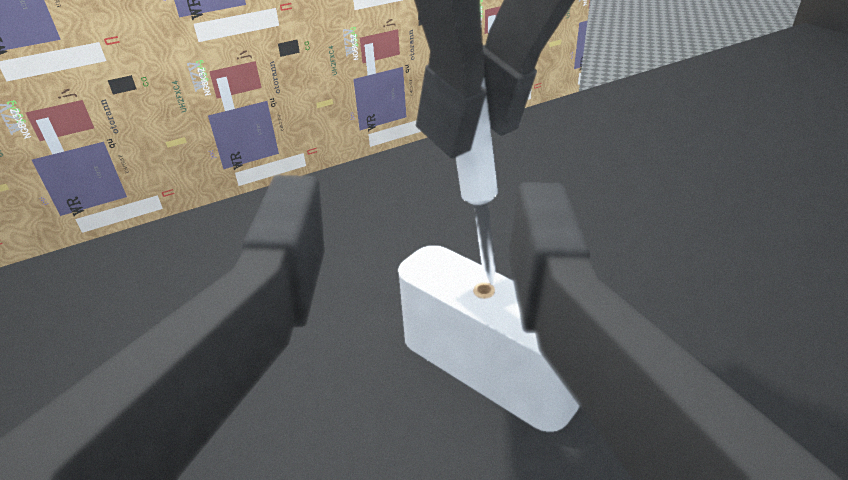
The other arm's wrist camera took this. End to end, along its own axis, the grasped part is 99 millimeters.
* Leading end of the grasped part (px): [491, 284]
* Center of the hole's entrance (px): [484, 289]
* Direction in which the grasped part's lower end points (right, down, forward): [0.17, 0.87, 0.47]
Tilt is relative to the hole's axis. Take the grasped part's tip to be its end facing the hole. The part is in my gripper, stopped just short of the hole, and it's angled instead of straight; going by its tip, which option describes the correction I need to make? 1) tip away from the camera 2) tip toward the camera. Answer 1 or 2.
1
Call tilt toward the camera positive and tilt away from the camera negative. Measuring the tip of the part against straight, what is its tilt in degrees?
+9°
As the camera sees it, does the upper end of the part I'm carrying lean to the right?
No
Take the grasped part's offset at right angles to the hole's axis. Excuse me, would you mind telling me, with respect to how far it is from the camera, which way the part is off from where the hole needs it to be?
Too near the camera
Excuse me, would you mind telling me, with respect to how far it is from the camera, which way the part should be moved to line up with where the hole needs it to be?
Farther from the camera
